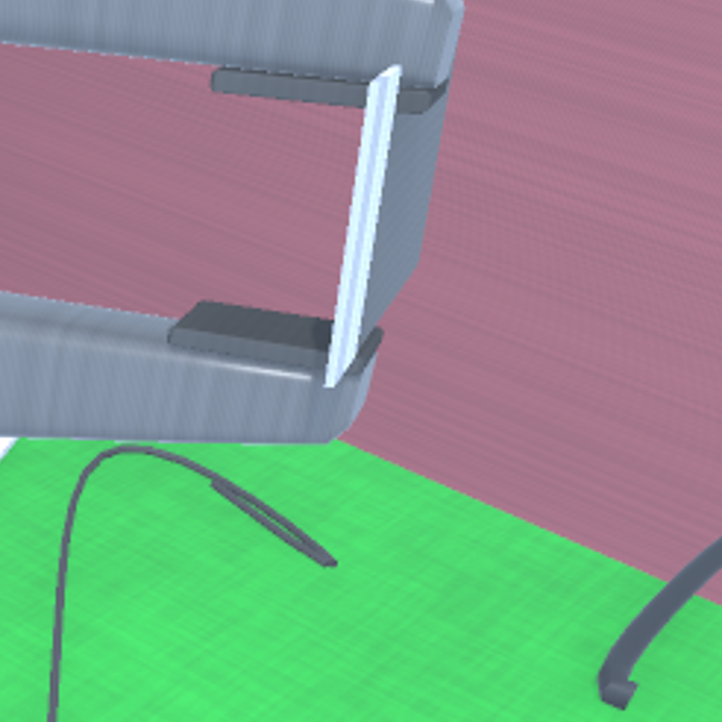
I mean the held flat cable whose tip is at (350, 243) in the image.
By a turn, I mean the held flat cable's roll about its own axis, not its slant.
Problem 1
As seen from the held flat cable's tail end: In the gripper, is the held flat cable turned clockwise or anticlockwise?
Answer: Clockwise
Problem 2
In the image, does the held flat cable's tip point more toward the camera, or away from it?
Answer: Toward
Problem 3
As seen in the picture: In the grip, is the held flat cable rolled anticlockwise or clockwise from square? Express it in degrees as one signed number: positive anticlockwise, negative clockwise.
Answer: 5
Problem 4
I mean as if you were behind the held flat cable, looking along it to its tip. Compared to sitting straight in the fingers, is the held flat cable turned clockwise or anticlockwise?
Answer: Clockwise
